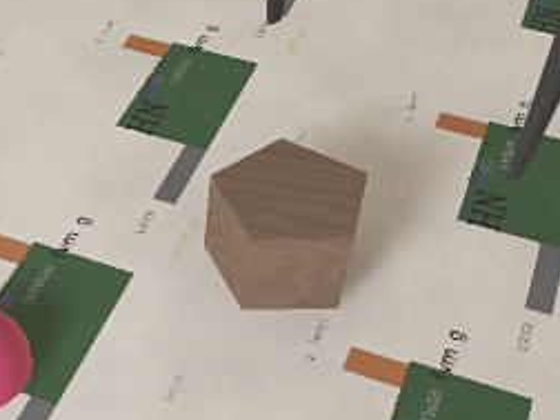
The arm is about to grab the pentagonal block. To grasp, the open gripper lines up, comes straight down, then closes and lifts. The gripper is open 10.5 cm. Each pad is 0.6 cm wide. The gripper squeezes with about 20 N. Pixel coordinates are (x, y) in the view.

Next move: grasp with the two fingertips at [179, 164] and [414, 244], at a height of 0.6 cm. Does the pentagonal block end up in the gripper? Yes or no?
No
